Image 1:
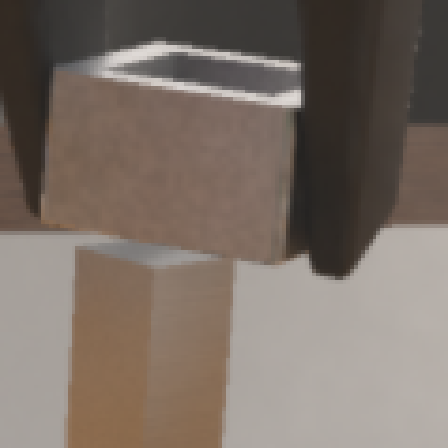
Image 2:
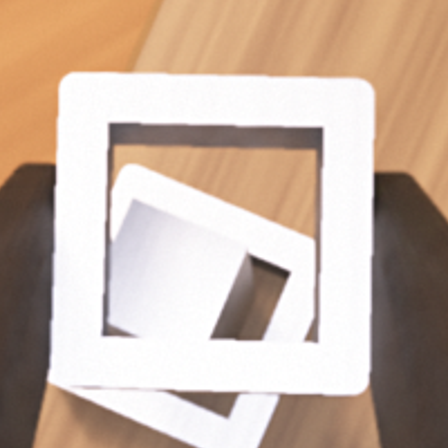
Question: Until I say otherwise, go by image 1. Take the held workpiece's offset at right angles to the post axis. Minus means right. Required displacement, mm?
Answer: 4.1 mm
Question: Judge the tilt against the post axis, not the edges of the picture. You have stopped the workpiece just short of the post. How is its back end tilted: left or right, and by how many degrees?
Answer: Right, 2°
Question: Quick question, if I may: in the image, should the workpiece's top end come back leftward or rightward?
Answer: It should come back 2° leftward.
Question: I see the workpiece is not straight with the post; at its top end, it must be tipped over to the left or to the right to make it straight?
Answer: It must be tipped to the left.
